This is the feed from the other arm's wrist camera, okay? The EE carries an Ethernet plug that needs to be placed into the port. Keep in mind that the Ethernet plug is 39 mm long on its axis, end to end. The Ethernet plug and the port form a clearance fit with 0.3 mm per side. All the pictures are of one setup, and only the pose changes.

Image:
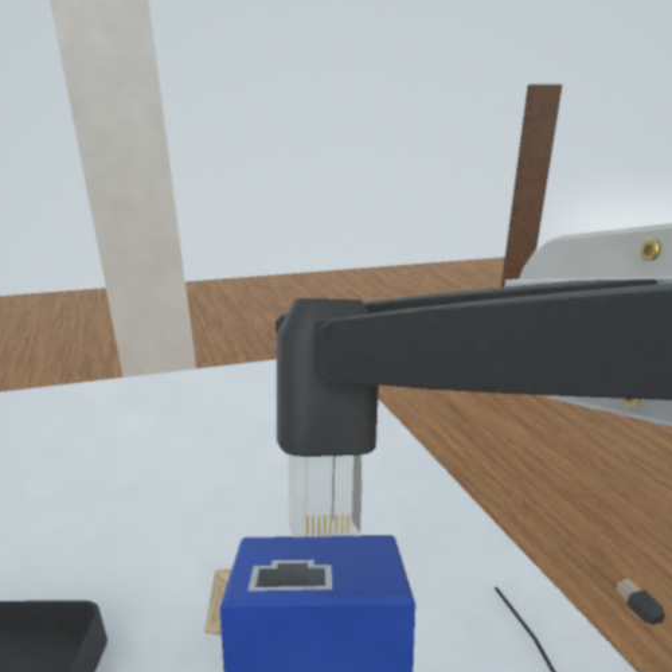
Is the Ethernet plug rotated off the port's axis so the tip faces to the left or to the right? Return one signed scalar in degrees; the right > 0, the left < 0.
-2
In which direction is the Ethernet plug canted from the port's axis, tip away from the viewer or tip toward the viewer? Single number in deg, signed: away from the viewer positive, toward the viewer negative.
-2
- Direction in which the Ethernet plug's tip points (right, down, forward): [-0.02, 0.97, 0.24]

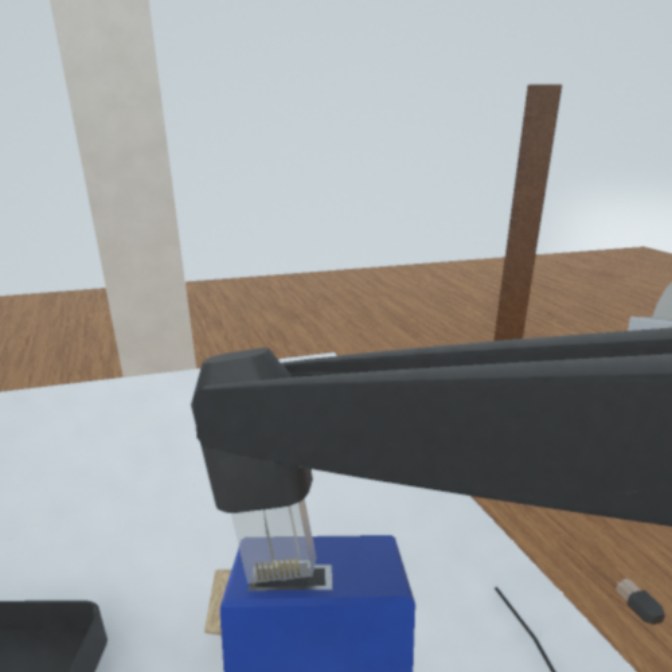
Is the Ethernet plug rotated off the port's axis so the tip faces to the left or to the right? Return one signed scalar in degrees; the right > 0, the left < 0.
9
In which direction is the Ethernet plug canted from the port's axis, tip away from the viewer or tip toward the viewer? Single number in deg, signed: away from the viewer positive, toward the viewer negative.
2
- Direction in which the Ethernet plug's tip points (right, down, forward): [0.16, 0.93, 0.32]

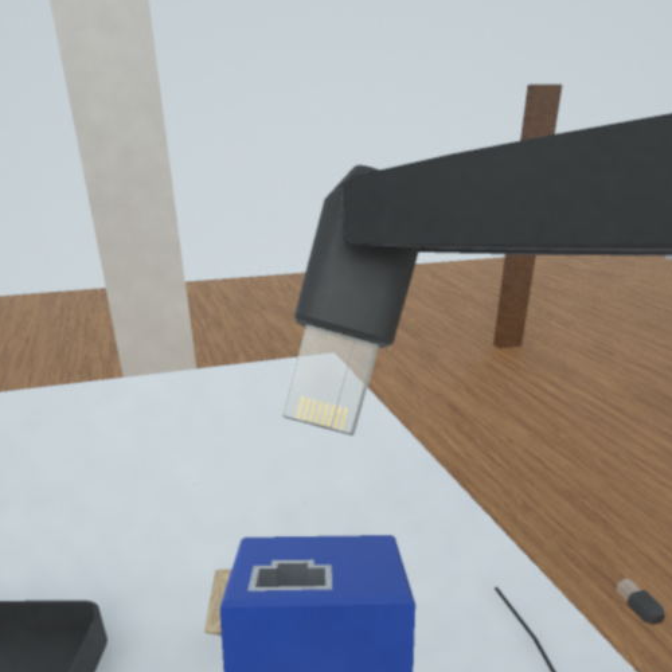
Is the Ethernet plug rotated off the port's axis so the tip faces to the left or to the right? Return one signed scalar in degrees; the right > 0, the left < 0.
-16
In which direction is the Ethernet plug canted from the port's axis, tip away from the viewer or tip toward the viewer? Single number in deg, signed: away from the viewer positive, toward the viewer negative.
-8
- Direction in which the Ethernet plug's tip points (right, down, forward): [-0.26, 0.96, 0.11]

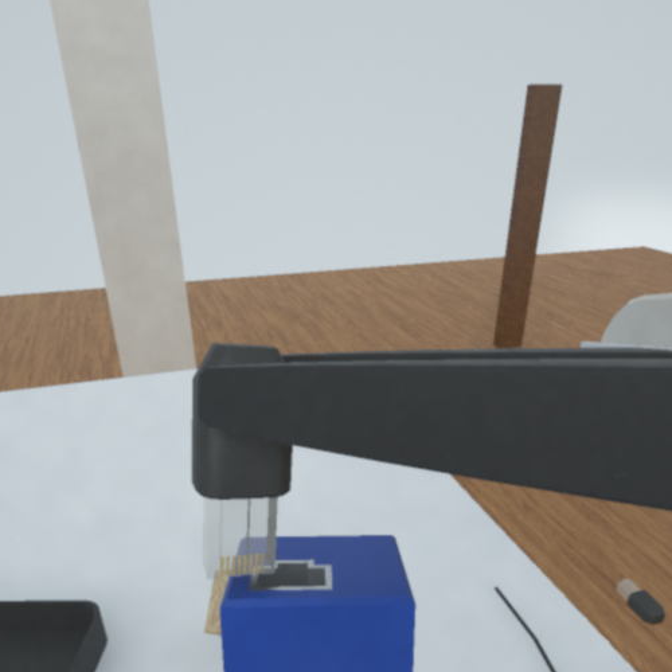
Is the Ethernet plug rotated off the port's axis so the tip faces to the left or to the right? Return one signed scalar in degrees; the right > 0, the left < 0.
-4
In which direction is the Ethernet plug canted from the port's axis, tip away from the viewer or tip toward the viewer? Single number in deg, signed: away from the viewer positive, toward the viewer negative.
-3
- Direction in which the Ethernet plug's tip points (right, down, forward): [-0.06, 0.97, 0.22]

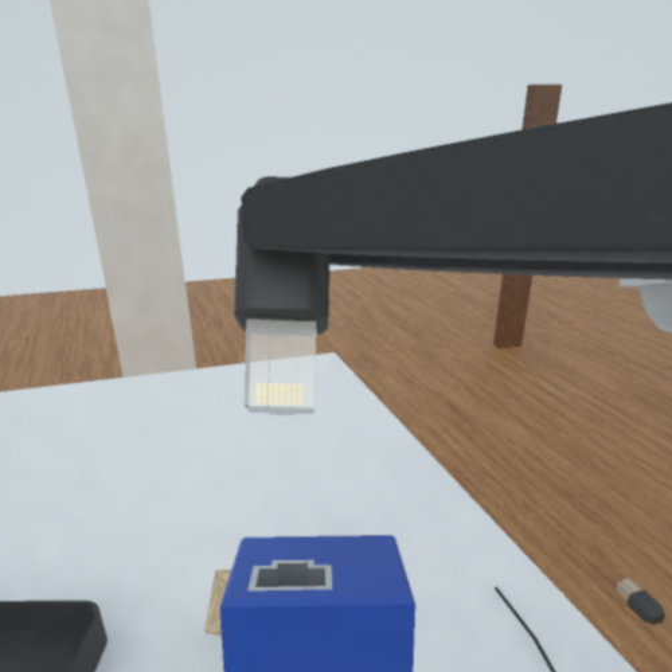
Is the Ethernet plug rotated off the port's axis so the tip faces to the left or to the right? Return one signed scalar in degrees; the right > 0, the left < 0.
-3
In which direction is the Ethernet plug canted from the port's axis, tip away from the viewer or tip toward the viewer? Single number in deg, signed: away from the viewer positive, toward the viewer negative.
-20
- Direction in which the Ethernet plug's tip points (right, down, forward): [-0.02, 1.00, -0.07]

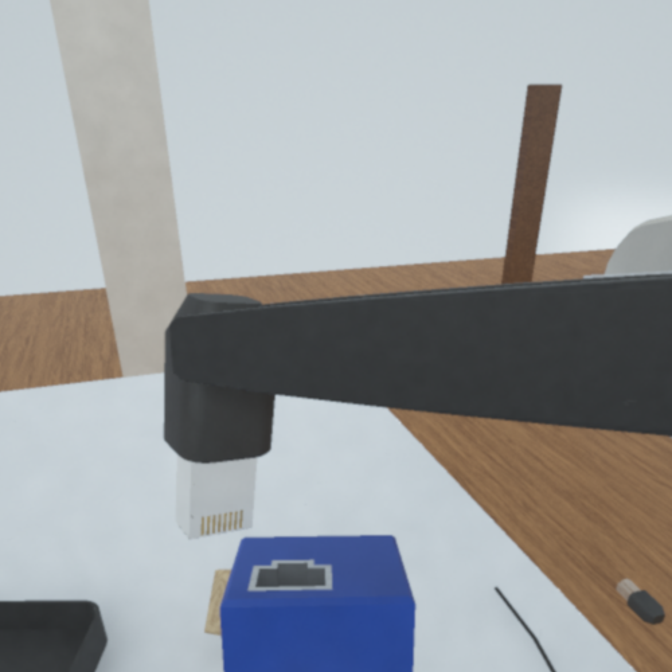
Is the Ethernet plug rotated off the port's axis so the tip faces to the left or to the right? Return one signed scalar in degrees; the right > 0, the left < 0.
-6
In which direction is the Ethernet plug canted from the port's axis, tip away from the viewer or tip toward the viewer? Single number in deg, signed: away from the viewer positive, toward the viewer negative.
7
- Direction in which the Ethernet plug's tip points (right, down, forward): [-0.12, 0.93, 0.36]

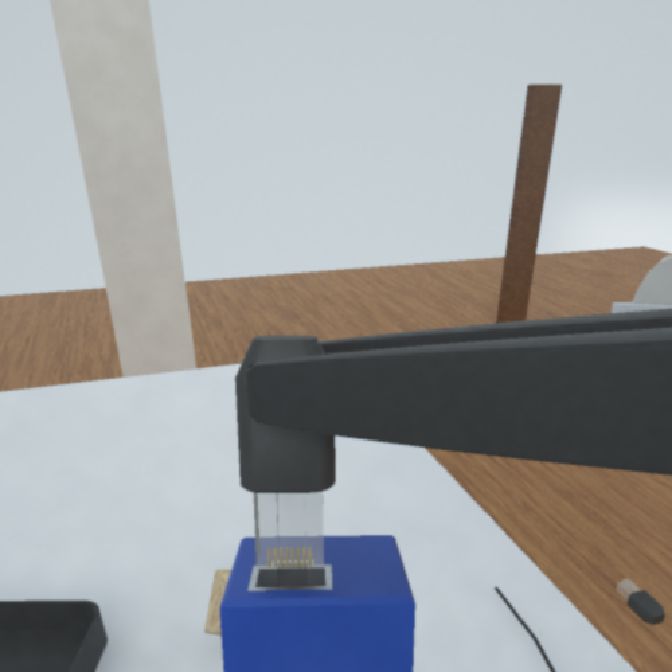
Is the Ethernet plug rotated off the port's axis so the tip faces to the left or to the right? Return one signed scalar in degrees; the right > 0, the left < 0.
0
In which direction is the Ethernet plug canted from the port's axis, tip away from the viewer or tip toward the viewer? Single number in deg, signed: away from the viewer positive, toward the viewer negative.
0
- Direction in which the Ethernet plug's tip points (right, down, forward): [0.00, 0.96, 0.27]

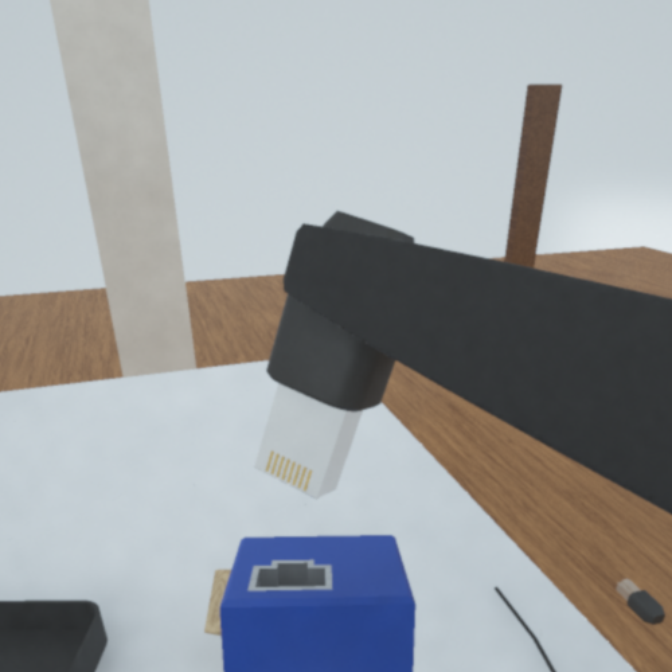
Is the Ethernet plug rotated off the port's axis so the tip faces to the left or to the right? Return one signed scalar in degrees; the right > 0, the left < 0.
-17
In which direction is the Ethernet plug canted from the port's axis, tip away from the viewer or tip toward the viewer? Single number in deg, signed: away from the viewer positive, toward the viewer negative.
6
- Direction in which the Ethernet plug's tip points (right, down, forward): [-0.31, 0.89, 0.33]
